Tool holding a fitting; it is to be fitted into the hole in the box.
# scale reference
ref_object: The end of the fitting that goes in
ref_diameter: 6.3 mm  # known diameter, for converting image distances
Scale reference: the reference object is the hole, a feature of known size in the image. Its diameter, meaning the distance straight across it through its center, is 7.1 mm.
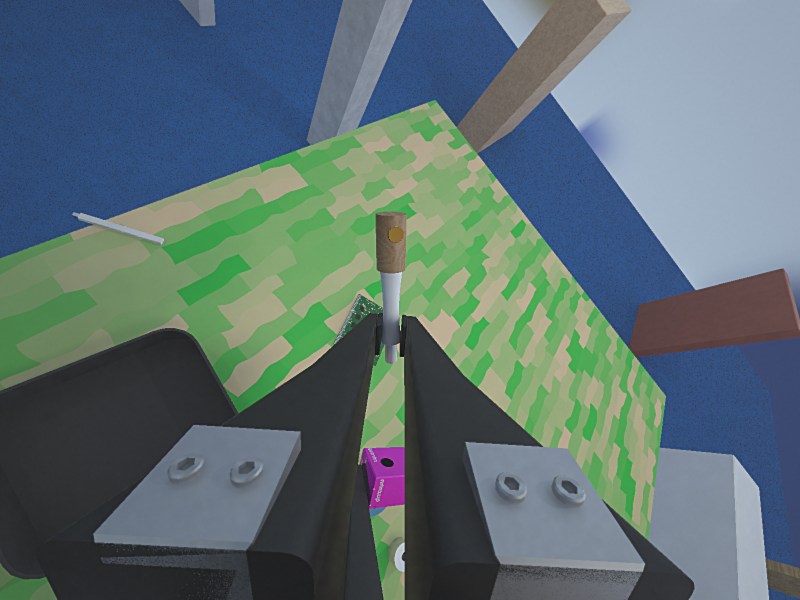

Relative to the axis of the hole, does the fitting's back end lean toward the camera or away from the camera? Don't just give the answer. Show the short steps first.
If it were straight, the fitting would be seen about 74° from end-on
It's seen about 54° from end-on
Its back end leans 74 - 54 = 20° toward the camera, so its tip points away from the camera
Final answer: Toward

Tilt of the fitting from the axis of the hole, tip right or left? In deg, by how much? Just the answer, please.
10 deg right

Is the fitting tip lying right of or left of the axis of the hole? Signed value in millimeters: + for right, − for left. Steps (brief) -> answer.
Tip at x=390, y=360, hole at x=387, y=462
Gap along the axis ≈ 52.8 mm
Pushed straight in, it lands at x=369, y=456
Its miss has a component of 18.9 px left
Scale that way ≈ 1.91 px/mm
Offset = 18.9 / 1.91 = 9.9 mm
Final answer: -9.9

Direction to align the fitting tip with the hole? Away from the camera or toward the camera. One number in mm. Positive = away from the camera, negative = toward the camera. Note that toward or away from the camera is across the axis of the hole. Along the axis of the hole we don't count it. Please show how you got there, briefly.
Tip at x=390, y=360, hole at x=387, y=462
Gap along the axis ≈ 52.8 mm
Pushed straight in, it lands at x=369, y=456
Its miss has a component of 1.4 px away from the camera
Scale that way ≈ 1.2 px/mm
Offset = 1.4 / 1.2 = 1.2 mm
Final answer: -1.2
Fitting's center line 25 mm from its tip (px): x=390, y=316
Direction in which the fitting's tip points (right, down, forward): [-0.01, 0.91, 0.41]
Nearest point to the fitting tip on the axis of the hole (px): x=409, y=365
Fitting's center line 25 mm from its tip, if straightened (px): x=401, y=312
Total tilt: 23 deg
